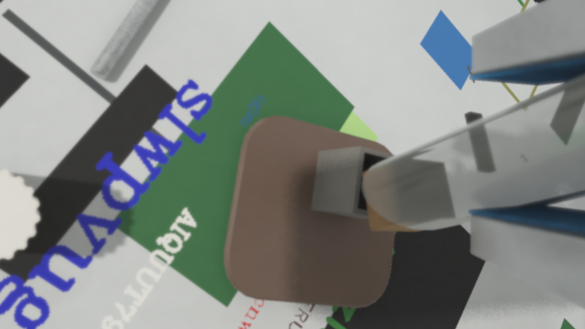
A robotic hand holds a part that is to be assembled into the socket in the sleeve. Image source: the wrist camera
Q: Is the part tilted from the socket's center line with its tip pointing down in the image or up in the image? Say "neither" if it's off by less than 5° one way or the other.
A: Down

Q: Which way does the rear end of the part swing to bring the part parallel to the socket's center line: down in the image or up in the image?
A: Down

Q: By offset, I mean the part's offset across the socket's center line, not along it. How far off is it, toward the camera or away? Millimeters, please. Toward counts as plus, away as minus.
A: +2.7 mm

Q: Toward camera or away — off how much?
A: 2.7 mm toward the camera.

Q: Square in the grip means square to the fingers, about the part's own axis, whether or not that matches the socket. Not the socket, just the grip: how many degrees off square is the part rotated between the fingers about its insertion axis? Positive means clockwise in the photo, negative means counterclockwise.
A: 6.2°

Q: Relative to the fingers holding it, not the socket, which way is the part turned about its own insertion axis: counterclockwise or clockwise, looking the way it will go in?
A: Clockwise

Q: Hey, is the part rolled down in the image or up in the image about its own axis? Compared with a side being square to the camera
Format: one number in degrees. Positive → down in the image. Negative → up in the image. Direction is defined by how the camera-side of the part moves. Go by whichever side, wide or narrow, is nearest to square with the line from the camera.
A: -15.4

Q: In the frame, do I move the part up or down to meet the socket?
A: up

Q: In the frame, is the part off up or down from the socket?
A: down

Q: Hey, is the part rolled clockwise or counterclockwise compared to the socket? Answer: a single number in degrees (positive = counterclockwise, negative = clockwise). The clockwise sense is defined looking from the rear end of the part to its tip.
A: 6.7

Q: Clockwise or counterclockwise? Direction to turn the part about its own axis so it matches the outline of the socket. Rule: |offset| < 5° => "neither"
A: Clockwise

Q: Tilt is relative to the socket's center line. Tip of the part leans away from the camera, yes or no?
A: No

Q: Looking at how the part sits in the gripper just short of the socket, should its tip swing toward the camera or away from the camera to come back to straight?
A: Its tip should swing 2.1° away from the camera.

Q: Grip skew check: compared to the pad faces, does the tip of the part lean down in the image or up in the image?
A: Down

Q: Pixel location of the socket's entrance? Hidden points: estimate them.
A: (383, 185)

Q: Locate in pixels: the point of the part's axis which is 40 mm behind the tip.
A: (566, 146)

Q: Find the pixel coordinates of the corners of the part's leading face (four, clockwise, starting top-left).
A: (362, 174), (403, 178), (412, 230), (370, 229)

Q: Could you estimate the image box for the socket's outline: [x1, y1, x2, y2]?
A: [357, 152, 406, 217]

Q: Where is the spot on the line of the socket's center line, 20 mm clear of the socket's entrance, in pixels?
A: (451, 185)
